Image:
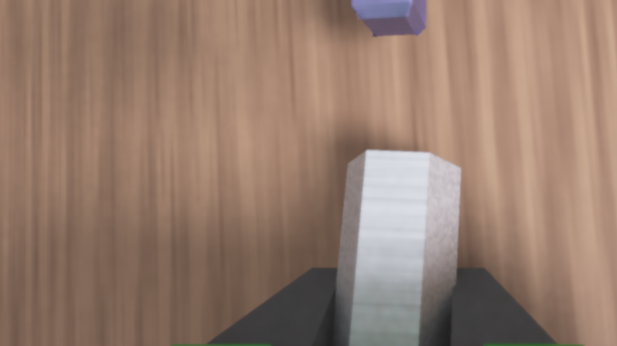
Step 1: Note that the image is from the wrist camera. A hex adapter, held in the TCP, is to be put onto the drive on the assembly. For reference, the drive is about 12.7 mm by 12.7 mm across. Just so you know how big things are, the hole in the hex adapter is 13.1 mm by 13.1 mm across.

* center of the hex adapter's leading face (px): [404, 164]
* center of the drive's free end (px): [390, 26]
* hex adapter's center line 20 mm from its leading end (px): [398, 253]
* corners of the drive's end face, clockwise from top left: [356, 16], [408, 14], [420, 36], [373, 38]
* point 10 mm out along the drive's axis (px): [388, 74]
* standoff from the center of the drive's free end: 2.72 cm
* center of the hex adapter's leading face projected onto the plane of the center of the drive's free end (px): [407, 47]
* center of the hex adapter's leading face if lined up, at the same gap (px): [386, 157]
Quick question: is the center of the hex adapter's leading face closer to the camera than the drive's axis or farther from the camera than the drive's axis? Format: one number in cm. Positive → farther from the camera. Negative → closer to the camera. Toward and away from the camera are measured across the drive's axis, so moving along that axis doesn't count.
+1.07
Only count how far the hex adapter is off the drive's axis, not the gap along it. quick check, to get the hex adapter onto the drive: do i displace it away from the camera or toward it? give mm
toward the camera, 10.7 mm
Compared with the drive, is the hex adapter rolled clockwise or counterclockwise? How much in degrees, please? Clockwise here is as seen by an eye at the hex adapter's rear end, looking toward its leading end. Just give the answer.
8° clockwise
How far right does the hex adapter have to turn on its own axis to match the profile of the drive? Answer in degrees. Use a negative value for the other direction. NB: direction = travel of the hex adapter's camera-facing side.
-8
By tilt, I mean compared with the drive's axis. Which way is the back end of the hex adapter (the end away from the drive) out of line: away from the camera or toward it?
Toward it
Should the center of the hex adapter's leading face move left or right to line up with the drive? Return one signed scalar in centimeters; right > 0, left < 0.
-0.38
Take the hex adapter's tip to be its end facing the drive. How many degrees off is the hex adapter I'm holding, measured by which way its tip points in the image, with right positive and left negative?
3°
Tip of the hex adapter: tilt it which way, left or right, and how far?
3° to the left
